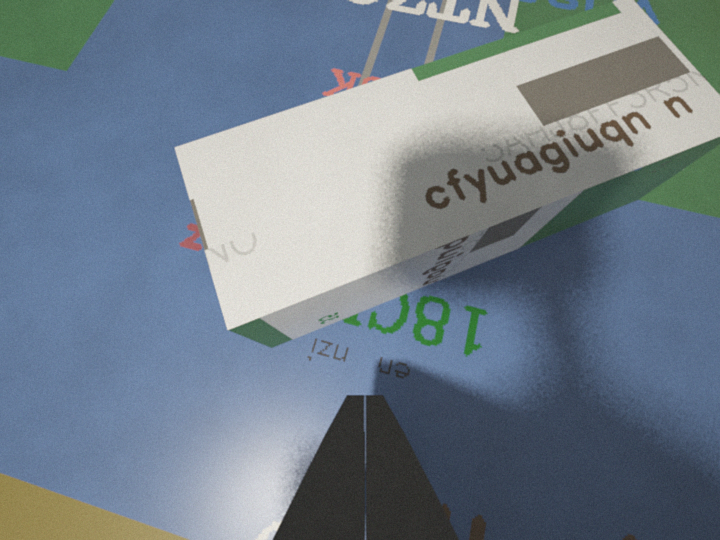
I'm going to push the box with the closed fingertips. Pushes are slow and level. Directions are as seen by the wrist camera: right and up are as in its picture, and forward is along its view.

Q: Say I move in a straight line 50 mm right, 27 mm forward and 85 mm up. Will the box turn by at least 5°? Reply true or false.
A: true

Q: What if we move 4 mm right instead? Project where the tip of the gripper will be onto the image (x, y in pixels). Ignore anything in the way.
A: (379, 411)
